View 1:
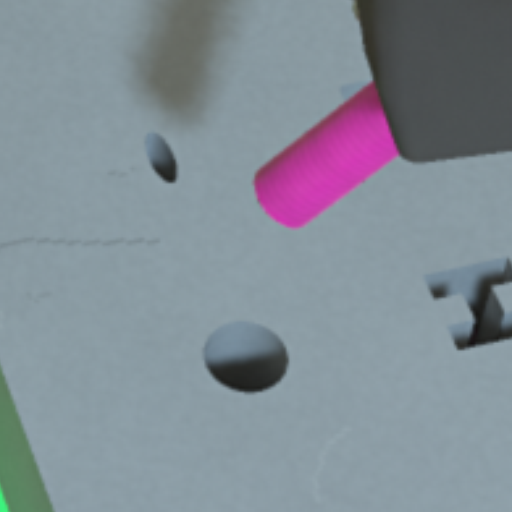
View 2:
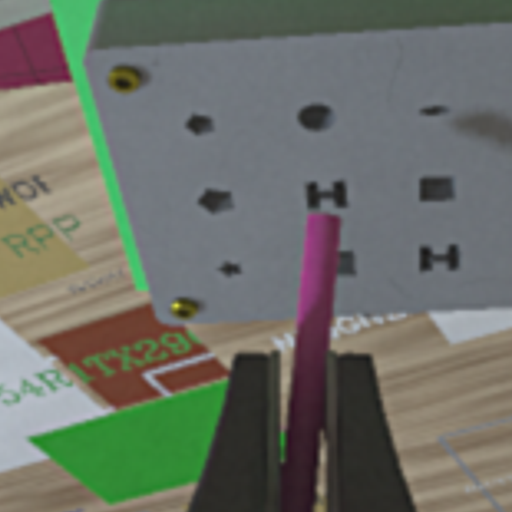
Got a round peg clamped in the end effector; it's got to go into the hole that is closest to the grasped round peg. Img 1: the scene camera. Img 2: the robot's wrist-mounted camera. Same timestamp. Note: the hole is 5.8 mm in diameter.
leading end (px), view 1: (279, 199)
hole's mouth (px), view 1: (245, 356)
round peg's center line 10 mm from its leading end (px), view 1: (380, 121)
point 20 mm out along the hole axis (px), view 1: (284, 183)
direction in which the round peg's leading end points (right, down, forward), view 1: [-0.56, 0.53, 0.64]
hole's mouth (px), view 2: (316, 117)
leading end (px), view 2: (324, 214)
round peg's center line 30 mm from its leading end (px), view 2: (299, 472)
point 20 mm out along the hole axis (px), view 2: (317, 232)
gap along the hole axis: 16.9 mm
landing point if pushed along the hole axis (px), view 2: (323, 119)
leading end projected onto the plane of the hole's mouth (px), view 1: (247, 344)

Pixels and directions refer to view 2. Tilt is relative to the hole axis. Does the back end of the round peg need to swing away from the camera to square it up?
No

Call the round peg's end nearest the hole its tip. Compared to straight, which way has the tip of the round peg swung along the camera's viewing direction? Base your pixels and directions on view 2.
Toward the camera

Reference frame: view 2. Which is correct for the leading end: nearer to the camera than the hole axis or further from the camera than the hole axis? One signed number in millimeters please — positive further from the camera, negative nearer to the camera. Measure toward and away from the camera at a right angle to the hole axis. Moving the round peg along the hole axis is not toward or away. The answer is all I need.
0.3

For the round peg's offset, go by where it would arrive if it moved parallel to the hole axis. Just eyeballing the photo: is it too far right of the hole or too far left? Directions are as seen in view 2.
It's too far right.
